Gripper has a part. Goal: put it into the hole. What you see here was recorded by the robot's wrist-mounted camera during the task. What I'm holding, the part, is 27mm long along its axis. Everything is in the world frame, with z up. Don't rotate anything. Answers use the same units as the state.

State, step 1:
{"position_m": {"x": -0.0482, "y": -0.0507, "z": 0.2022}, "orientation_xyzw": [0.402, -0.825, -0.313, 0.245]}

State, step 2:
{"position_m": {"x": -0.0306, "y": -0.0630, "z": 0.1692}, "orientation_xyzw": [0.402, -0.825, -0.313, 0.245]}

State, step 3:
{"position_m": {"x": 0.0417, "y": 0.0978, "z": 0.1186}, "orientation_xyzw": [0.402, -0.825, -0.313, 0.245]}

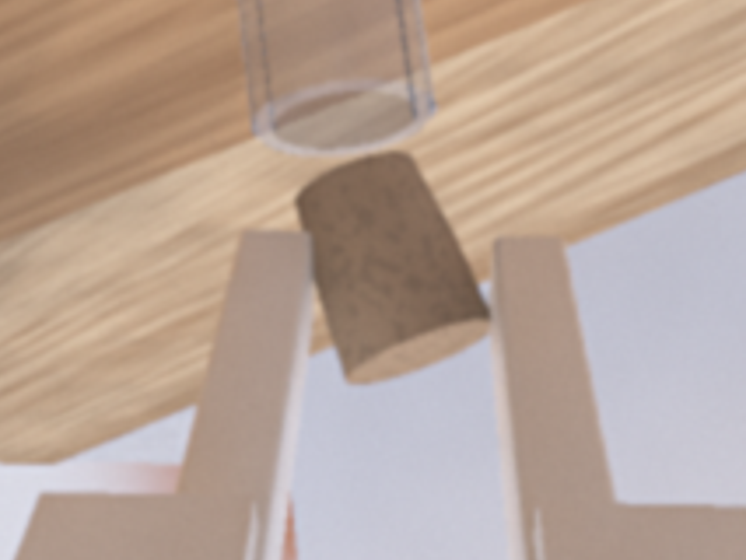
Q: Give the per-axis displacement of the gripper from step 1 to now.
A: {"x": 0.0899, "y": 0.1485, "z": -0.0836}

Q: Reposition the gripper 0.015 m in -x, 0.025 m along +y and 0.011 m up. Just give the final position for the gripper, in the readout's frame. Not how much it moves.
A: {"x": 0.0267, "y": 0.1228, "z": 0.1296}
